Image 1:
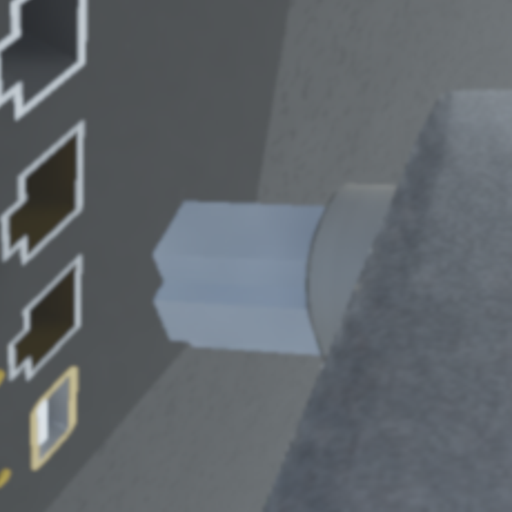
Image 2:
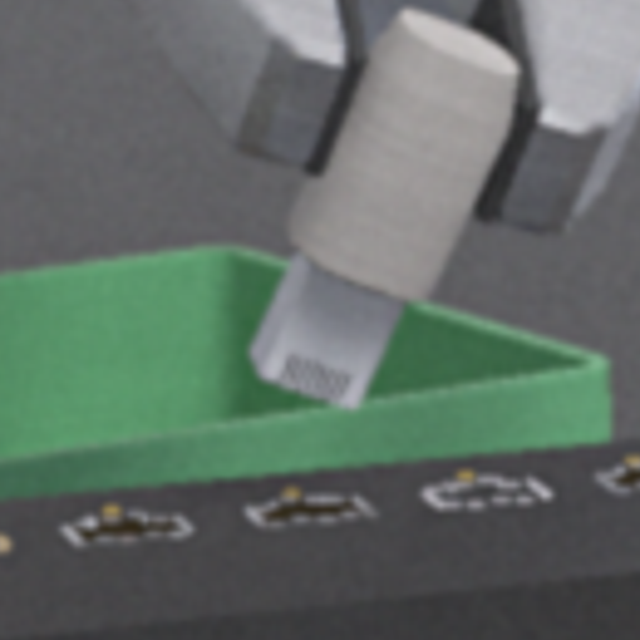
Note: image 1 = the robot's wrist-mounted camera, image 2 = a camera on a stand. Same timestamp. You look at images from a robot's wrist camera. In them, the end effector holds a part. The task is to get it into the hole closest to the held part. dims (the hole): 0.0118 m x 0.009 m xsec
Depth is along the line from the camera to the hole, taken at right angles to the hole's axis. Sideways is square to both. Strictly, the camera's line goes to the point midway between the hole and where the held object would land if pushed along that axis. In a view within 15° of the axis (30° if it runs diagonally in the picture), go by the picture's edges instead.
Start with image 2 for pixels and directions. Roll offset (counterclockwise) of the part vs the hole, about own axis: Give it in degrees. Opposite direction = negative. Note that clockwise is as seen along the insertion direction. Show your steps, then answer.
Across its tip, its midline runs from [254, 365] to [348, 398]
Matched to the hole, that would run from [254, 366] to [348, 398]
So it's rolled about 2° clockwise
Final answer: -2

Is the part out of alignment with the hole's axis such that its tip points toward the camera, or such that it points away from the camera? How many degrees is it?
Away, 9°

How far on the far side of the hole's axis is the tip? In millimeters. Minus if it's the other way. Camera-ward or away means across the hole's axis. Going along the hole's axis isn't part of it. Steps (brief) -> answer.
Image 2: tip at [301, 382], hole at [309, 511]
Image 1: tip at [185, 274], hole at [51, 193]
Let g be the gap along the axis, d the offset away from image 2's camera, and s the offset to the right in image 2
s ≈ 0.0 mm
In image 2 it looks 14.5 mm out along the axis: 0.97 g + 0.24 d = 14.5
In image 1 it looks 0.1 mm across the axis (down is positive): 0.72 d - 0.7 s = 0.1
Solving: g = 14.9 mm, d = 0.1 mm
Final answer: +0.1

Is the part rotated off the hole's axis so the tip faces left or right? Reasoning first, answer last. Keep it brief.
Tip at [301, 382]
30 mm back along its center line: [411, 147]
If it were straight, that would be at [286, 113]
The difference has a component of 122.8 px right
At about 9.18 px/mm, that's 122.8 / 9.18 = 13.4 mm
Its rear end leans asin(13.4 / 30) = 27° that way, so its tip points left
Final answer: Left

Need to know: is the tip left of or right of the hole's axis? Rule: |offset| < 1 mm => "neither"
neither

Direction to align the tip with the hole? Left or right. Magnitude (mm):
0.0 mm
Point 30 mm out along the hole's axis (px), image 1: [328, 358]
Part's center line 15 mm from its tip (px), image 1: [341, 282]
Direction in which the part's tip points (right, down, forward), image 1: [-0.97, 0.00, 0.24]
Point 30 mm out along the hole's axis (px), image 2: [294, 248]
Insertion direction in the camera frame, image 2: [0.00, 0.94, 0.35]
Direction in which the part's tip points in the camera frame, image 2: [-0.46, 0.81, 0.37]
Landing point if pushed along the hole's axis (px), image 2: [309, 511]
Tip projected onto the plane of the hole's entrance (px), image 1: [51, 194]
